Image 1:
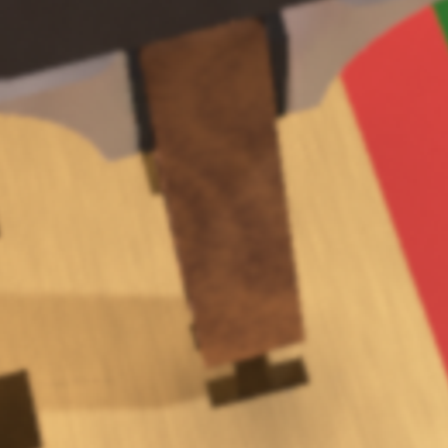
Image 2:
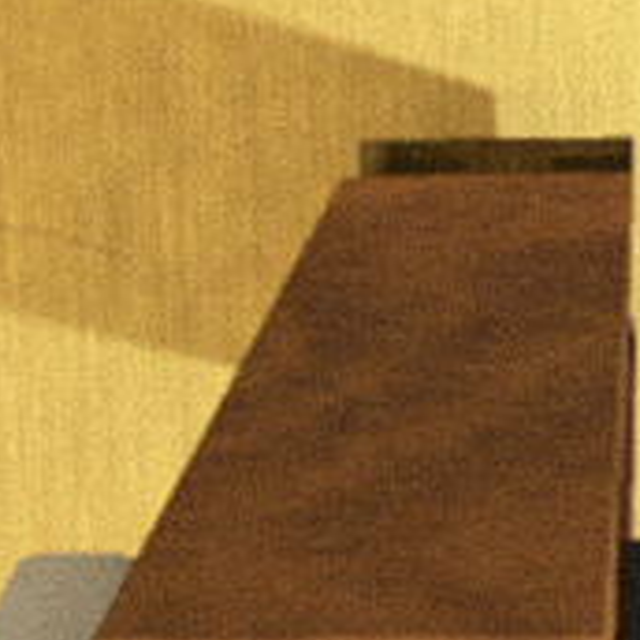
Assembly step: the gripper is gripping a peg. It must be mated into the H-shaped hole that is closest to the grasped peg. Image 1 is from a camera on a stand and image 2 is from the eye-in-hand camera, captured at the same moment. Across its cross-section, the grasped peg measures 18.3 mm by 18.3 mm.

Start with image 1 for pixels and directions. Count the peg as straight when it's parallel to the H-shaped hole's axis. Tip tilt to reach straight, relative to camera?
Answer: 1.6° toward the camera.

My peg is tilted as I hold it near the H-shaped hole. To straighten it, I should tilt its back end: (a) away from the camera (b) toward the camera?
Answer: a

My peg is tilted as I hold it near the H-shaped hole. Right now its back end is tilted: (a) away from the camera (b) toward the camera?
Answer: b
